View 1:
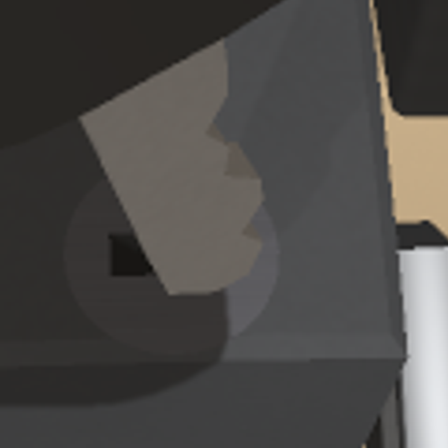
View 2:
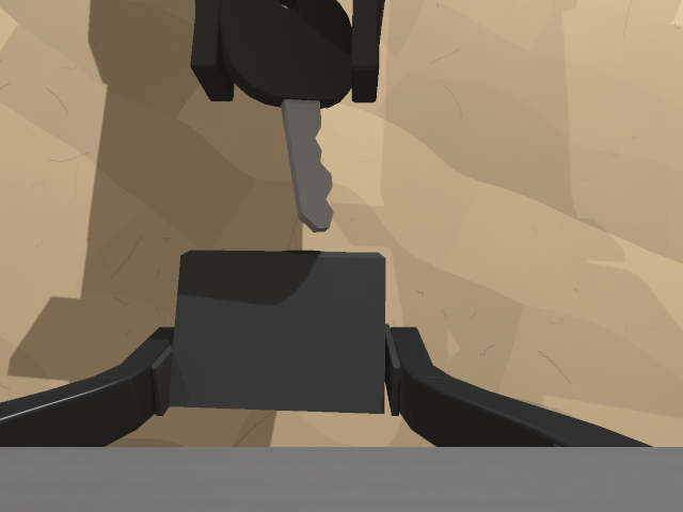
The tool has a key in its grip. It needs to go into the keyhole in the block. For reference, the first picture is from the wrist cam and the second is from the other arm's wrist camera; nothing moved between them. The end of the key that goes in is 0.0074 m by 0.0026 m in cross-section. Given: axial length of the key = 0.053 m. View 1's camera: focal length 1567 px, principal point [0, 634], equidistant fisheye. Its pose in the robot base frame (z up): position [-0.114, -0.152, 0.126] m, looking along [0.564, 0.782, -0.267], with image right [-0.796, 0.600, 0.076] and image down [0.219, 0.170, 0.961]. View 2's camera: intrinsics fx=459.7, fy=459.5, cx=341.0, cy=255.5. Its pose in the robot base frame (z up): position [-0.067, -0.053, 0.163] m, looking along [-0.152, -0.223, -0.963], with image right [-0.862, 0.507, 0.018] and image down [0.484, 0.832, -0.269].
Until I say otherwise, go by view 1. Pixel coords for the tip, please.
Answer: [222, 265]

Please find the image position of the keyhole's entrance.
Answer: [171, 253]

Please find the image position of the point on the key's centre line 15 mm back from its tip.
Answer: [179, 151]

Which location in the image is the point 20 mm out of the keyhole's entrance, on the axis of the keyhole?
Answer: [179, 99]

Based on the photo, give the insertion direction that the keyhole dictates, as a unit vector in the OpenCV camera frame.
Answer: [0.08, 0.16, 0.98]

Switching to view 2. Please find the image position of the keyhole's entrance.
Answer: [307, 256]

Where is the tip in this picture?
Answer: [321, 230]

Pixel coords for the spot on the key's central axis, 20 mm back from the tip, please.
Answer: [305, 130]

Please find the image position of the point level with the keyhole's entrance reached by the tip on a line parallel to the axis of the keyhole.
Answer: [320, 254]

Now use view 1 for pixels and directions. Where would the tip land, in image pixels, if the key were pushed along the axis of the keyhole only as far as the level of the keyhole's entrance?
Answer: [218, 293]

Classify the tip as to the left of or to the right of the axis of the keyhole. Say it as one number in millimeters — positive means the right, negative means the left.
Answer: +3.1

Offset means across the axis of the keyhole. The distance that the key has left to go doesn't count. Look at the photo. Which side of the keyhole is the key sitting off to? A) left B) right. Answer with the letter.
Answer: B

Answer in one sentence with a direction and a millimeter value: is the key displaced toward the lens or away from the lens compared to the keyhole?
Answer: It is displaced 2.4 mm toward the lens.

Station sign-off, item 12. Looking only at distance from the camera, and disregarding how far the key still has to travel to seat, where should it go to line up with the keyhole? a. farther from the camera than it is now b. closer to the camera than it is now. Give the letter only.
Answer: a

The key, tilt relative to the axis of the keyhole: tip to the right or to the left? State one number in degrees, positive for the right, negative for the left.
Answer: +11

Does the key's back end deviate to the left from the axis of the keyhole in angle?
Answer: yes

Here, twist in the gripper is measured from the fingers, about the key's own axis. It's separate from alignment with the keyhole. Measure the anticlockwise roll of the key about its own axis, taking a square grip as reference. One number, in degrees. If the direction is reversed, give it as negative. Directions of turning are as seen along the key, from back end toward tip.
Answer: +24

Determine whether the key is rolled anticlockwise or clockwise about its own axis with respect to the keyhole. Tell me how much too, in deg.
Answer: 26° anticlockwise

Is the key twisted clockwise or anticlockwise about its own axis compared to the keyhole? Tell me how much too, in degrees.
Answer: 26° anticlockwise

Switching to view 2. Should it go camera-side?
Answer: No.

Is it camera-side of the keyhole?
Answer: Yes.
